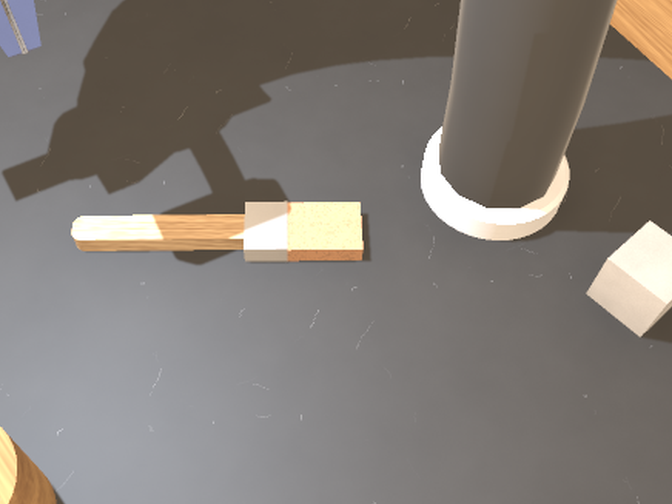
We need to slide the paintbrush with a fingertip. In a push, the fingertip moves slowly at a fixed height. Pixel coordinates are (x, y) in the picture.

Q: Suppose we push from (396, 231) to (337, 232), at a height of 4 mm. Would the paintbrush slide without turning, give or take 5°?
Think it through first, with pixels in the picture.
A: In the picture, it goes mostly left.
The center of mass is at (238, 231).
The push's line passes through the center of mass.
Pushing left, through the center of mass, slides it with almost no turn.
Answer: Yes
